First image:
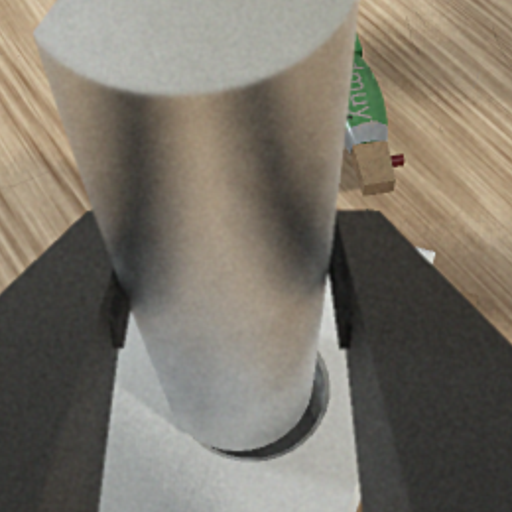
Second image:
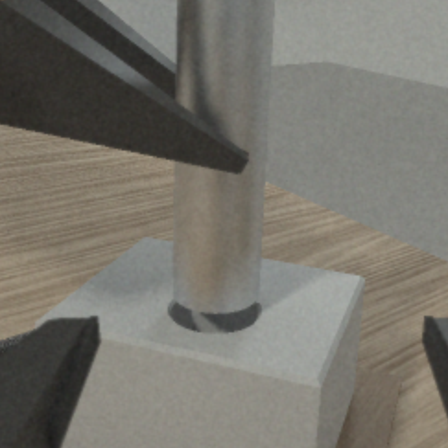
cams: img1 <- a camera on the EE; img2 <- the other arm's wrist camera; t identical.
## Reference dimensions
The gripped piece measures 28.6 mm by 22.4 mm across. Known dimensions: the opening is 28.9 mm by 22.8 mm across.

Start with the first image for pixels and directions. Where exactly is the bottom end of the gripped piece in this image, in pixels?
(237,380)
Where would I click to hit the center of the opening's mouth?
(251,387)
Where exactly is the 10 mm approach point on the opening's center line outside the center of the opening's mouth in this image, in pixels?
(249,371)
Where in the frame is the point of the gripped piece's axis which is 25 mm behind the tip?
(231,333)
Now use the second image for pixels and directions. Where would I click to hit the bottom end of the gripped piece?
(215,291)
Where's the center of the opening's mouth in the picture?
(215,308)
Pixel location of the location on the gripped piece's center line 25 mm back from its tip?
(218,221)
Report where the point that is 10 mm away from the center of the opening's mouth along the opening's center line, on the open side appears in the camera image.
(216,281)
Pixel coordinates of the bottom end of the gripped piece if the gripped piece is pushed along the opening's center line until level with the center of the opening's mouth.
(215,305)
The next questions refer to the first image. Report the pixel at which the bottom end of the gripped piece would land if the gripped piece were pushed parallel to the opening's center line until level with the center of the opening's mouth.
(238,387)
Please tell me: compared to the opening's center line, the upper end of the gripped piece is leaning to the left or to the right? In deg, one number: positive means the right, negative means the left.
0
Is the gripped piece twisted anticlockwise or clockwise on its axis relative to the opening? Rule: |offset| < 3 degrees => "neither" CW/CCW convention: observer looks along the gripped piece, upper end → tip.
neither
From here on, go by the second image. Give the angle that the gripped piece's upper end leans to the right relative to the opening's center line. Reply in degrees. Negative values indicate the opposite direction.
0
